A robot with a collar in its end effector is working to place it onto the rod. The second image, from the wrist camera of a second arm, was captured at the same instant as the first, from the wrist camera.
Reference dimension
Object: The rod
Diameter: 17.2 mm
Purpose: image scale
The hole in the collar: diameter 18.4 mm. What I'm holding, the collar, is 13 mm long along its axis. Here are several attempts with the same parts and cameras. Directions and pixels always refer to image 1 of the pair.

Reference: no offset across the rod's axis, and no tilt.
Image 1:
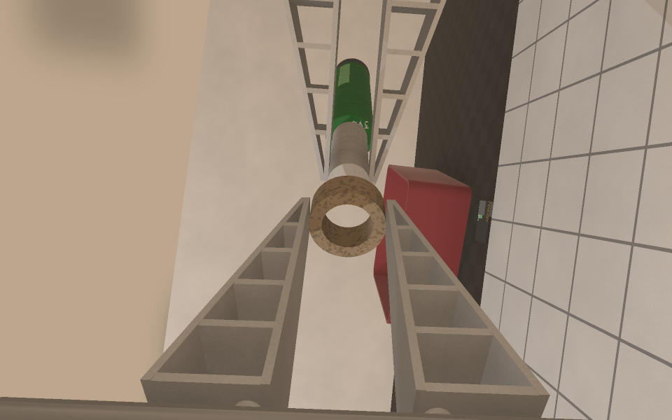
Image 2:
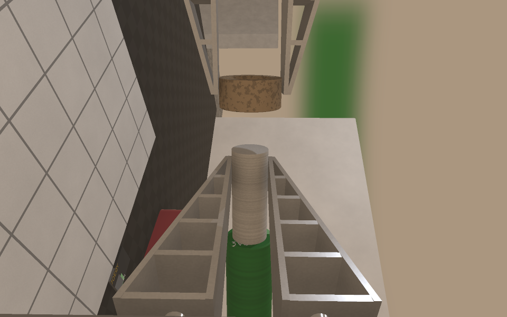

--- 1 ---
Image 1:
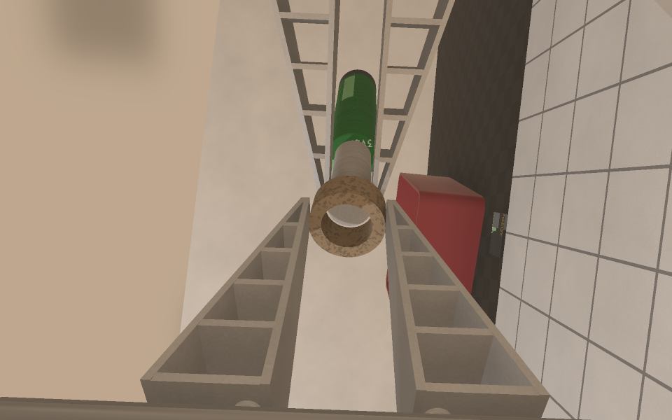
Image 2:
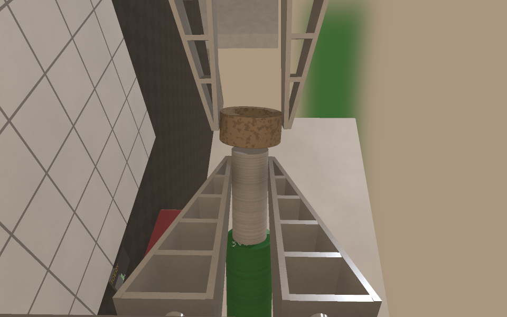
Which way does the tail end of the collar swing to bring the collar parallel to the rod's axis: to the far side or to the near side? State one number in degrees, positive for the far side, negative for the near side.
0

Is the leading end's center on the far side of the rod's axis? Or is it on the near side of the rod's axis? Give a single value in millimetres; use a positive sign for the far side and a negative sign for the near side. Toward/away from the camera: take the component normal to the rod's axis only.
-3.5
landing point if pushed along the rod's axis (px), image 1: (349, 200)
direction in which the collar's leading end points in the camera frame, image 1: [0.10, -0.53, 0.84]
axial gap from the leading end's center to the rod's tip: 5.2 mm

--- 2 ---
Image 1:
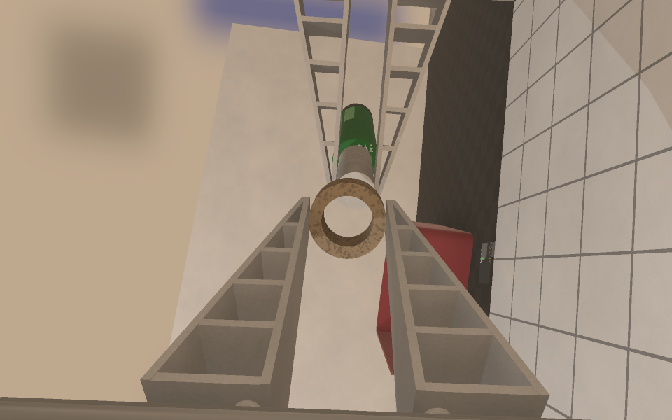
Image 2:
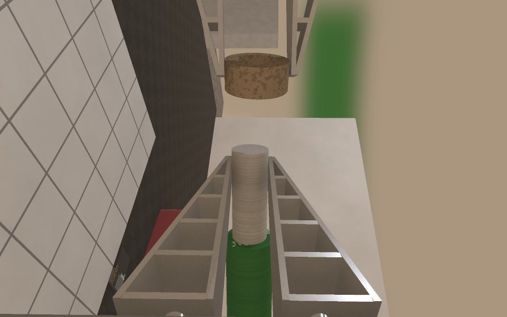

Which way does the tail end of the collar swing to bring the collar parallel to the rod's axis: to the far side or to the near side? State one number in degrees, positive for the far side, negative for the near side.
10

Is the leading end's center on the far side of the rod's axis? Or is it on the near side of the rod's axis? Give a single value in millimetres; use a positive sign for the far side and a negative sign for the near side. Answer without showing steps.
-0.9

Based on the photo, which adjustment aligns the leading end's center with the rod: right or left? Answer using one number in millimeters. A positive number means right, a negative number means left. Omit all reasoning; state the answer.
2.5
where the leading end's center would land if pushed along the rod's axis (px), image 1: (349, 188)
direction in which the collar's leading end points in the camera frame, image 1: [0.05, -0.21, 0.98]
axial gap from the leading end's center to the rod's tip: 27.4 mm

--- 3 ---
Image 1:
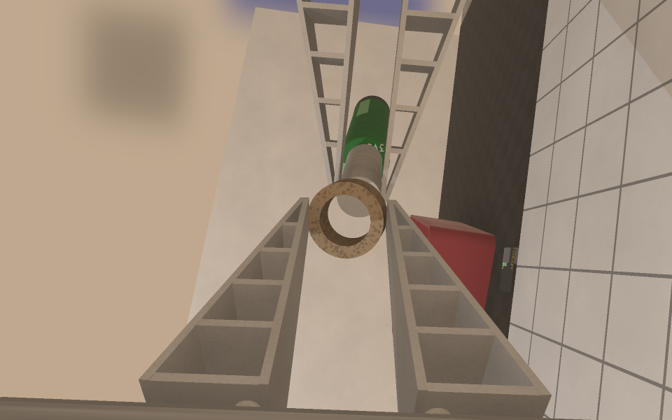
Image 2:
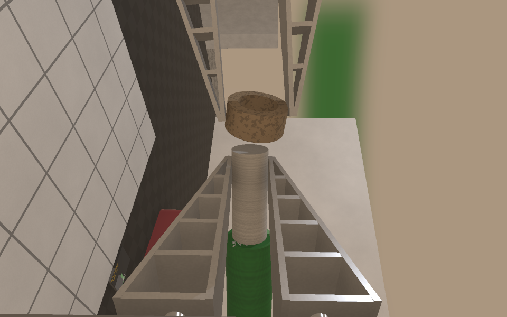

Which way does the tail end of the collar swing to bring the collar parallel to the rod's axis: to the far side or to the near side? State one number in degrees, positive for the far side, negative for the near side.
13

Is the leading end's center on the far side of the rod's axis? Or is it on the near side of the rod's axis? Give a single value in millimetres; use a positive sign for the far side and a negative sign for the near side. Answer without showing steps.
3.6

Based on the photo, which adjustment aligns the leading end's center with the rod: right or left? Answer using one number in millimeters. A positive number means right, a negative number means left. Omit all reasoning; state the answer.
1.6
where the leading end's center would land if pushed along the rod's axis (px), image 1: (353, 205)
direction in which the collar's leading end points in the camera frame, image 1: [0.22, -0.16, 0.96]
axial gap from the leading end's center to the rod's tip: 8.9 mm

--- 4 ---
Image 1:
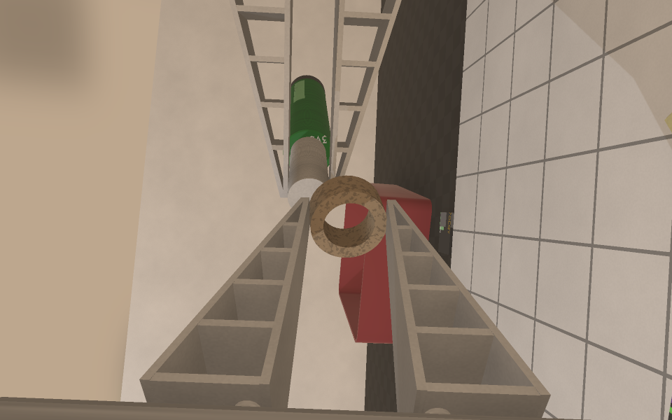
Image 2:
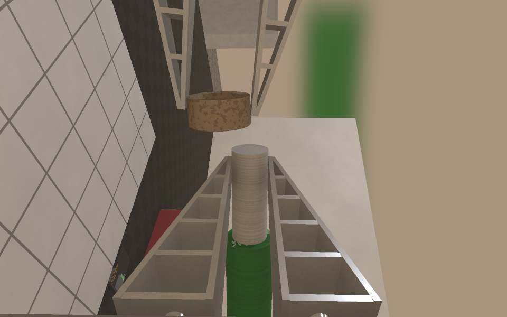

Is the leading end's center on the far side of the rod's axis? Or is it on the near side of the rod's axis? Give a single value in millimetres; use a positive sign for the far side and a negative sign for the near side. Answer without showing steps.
-0.7

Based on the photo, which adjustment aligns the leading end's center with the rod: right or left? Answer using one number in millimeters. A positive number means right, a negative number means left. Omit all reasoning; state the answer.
-13.6
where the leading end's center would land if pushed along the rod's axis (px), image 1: (342, 193)
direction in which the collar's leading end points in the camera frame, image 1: [-0.09, -0.49, 0.87]
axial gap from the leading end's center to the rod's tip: 12.0 mm

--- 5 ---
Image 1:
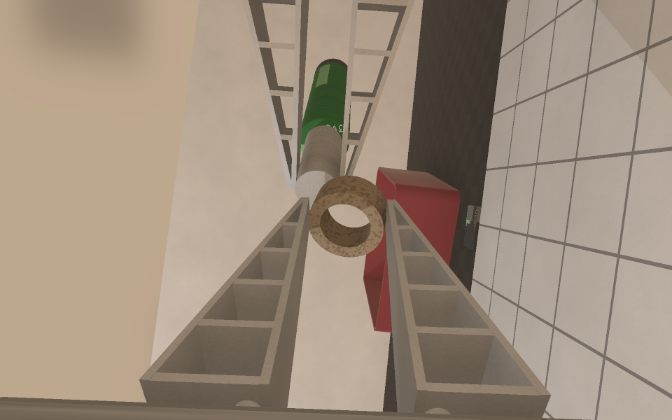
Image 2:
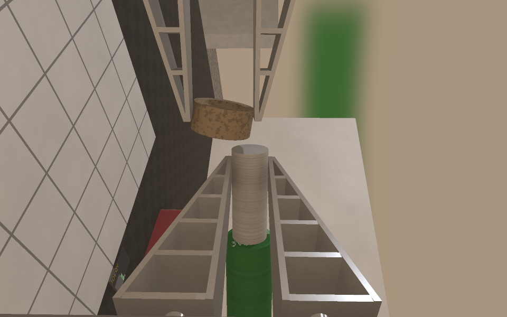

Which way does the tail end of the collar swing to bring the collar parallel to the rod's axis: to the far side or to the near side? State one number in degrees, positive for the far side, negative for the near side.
-1

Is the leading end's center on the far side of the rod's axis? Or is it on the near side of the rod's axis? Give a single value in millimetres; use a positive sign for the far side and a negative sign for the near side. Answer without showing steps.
1.8

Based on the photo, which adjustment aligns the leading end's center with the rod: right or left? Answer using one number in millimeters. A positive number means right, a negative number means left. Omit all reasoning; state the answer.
-13.7
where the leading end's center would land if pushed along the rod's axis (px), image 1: (351, 197)
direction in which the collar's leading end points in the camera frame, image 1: [0.20, -0.52, 0.83]
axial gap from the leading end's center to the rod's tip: 7.7 mm
